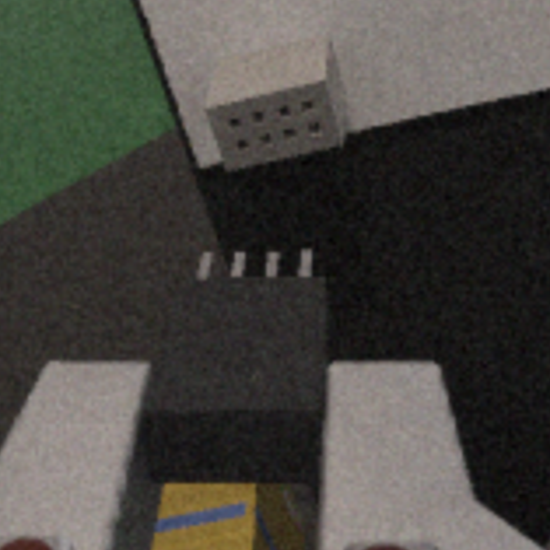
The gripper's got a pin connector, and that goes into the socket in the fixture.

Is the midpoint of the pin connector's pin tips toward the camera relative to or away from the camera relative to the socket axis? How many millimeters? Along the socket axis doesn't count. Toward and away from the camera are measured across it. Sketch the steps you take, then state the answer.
Leading end at [258, 270], socket at [274, 126]
Gap along the axis ≈ 42.9 mm
Pushed straight in, it lands at [283, 102]
Its miss has a component of 25.6 px toward the camera
Scale that way ≈ 6.57 px/mm
Offset = 25.6 / 6.57 = 3.9 mm
Answer: Toward, 3.9 mm
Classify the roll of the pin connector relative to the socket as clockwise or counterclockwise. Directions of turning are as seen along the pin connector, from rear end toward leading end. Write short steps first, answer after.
Across its leading end, its midline runs from [204, 271] to [312, 270]
Matched to the socket, that would run from [206, 283] to [310, 258]
So it's rolled about 14° clockwise
Answer: Clockwise
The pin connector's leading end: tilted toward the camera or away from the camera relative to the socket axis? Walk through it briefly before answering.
Leading end at [258, 270]
30 mm back along its center line: [236, 427]
If it were straight, that would be at [231, 455]
The difference has a component of 27.7 px toward the camera
At about 8.75 px/mm, that's 27.7 / 8.75 = 3.2 mm
Its rear end leans asin(3.2 / 30) = 6° that way, so its leading end points away from the camera
Answer: Away
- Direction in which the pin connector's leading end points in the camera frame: [-0.02, -0.46, 0.89]
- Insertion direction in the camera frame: [0.00, -0.55, 0.84]
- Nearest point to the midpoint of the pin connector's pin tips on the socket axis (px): [246, 299]
